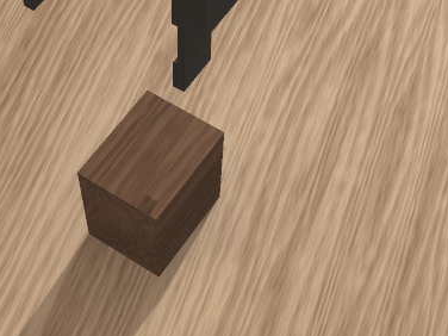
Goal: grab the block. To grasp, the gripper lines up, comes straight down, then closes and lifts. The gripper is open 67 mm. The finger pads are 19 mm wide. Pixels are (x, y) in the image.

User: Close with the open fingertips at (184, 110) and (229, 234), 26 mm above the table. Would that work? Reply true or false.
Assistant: false
